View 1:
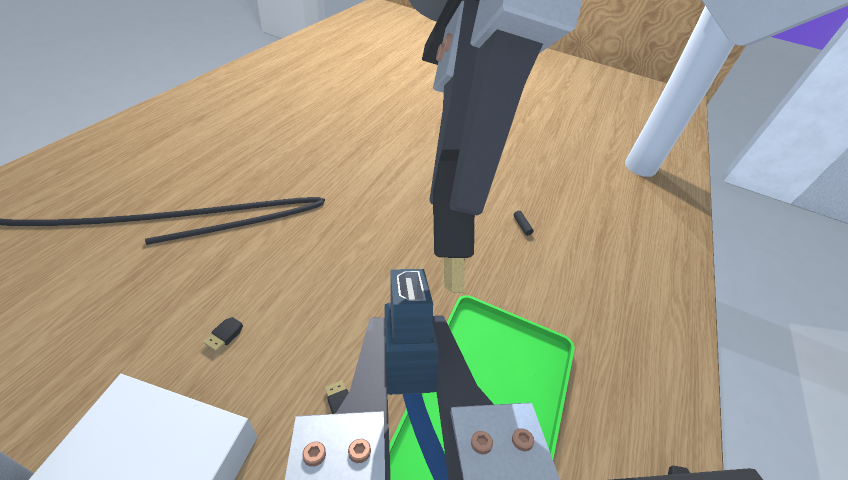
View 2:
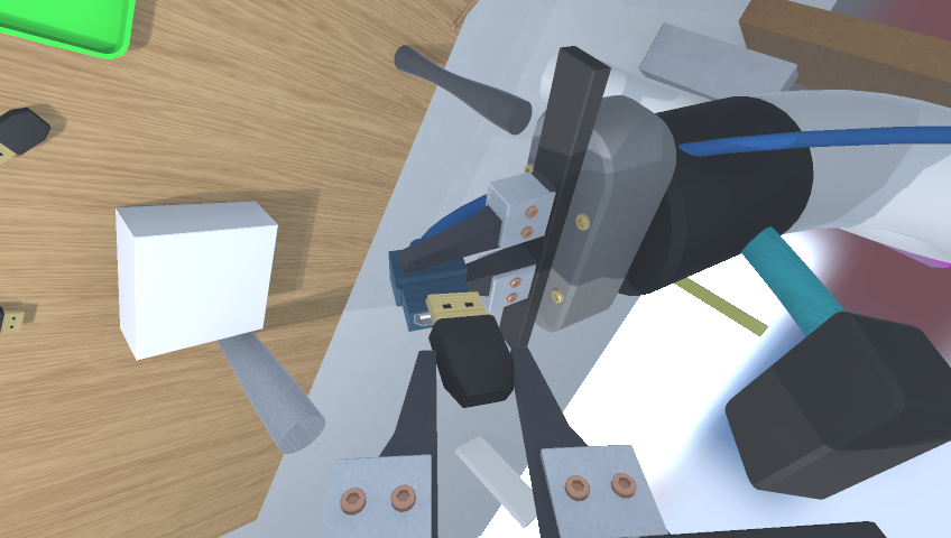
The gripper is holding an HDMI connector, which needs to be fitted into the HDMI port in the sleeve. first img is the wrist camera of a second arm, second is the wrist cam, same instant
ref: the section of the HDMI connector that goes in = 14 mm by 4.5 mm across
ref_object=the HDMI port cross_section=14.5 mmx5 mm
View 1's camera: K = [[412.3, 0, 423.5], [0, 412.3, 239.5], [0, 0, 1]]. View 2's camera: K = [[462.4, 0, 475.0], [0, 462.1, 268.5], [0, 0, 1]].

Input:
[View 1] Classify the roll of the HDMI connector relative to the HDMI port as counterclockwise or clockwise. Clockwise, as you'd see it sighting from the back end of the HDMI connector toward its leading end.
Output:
clockwise
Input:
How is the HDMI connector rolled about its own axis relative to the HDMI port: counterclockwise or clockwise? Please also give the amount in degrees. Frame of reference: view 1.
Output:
12 degrees clockwise
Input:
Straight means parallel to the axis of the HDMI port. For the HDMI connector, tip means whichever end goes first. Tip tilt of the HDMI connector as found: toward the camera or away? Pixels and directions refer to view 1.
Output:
As found, the tip is tilted 3° away from the camera.
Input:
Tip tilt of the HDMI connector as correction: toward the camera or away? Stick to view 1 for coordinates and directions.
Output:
As correction, the tip should be tilted 3° toward the camera.
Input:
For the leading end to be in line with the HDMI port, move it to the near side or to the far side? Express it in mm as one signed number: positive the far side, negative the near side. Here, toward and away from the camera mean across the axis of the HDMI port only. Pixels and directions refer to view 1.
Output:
+0.1
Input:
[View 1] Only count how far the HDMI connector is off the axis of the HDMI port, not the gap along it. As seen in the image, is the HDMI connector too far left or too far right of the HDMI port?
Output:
Too far right
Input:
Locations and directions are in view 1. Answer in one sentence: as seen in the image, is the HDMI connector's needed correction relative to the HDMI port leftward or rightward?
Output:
Its needed correction is leftward.
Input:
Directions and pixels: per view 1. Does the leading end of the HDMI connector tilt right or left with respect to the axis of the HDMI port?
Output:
right
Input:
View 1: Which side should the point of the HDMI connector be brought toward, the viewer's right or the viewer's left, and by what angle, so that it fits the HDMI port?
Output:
The viewer's left, 4°
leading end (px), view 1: (454, 278)
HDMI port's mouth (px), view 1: (410, 285)
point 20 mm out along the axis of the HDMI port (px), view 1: (412, 204)
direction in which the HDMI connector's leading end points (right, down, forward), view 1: [0.03, 0.92, 0.39]
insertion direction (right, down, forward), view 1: [-0.03, 0.94, 0.35]
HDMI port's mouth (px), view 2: (440, 316)
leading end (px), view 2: (451, 297)
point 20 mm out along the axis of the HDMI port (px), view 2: (459, 377)
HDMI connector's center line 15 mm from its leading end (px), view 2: (468, 345)
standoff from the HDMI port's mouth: 2.4 mm
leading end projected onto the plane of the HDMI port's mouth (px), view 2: (448, 291)
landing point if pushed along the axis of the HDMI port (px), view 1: (454, 287)
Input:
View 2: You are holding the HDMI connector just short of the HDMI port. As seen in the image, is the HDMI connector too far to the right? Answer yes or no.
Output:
Yes
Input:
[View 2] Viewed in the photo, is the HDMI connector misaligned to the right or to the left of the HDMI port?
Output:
Right
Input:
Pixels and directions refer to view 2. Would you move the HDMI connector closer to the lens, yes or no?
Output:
No
